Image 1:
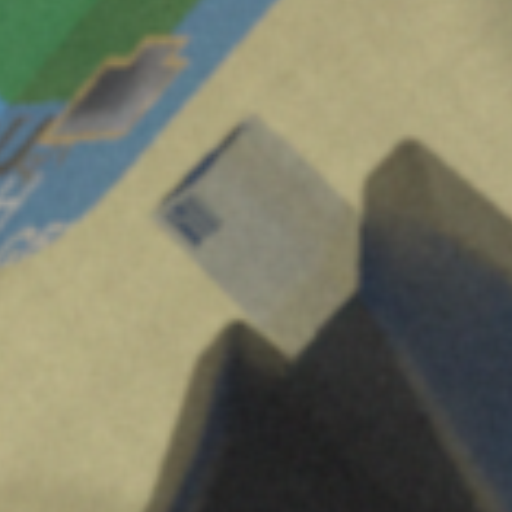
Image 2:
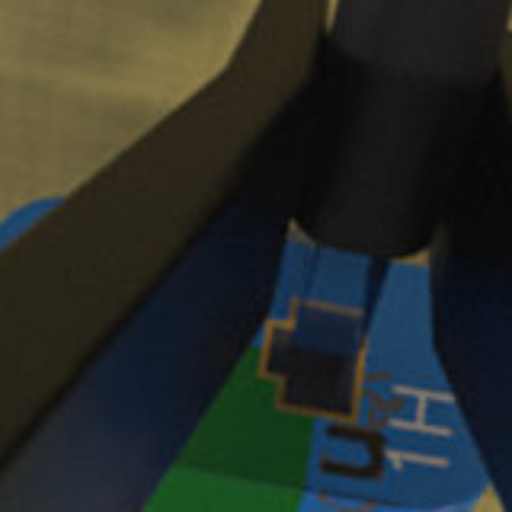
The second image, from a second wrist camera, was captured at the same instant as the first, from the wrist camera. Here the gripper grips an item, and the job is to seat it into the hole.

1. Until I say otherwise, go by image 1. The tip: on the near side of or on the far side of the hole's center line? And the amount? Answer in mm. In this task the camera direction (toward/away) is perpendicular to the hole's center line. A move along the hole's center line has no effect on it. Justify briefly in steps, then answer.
Image 1: tip at (199,169), hole at (115,99)
Image 2: tip at (330,310), hole at (323,359)
Let g be the gap along the axis, d the offset away from image 1's camera, and s the offset to the right in image 1
s ≈ 1.2 mm
In image 1 it looks 8.1 mm out along the axis: 0.95 g + 0.32 d = 8.1
In image 2 it looks 4.9 mm out along the axis: 0.5 g + 0.85 d + 0.17 s = 4.9
Solving: g = 8.3 mm, d = 0.6 mm
Answer: Far side, 0.6 mm

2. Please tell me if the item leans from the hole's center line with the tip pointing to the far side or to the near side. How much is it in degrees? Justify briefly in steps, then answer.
If it were straight, the item would be seen about 75° from end-on
It's seen about 85° from end-on
Its tail end leans 85 - 75 = 10° to the far side, so its tip points to the near side
Answer: Near side, 10°

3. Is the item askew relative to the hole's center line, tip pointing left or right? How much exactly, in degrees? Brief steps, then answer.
Tip at (199,169)
10 mm back along its center line: (295,261)
If it were straight, that would be at (288,265)
The difference has a component of 7.9 px right
At about 13.43 px/mm, that's 7.9 / 13.43 = 0.6 mm
Its tail end leans asin(0.6 / 10) = 3° that way, so its tip points left
Answer: Left, 3°
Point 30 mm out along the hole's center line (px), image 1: (381,390)
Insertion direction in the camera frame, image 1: [-0.67, -0.73, 0.14]
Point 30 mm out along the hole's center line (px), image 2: (380,197)
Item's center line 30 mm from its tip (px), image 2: (400,83)
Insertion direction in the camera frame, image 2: [-0.18, 0.62, 0.76]
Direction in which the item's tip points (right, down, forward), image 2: [-0.21, 0.76, 0.62]
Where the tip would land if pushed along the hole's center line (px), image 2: (316,349)
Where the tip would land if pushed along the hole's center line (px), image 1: (128,91)

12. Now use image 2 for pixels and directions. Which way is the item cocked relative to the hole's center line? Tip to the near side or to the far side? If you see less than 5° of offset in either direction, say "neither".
Near side

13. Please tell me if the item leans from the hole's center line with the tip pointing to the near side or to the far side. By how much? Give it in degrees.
Near side, 11°
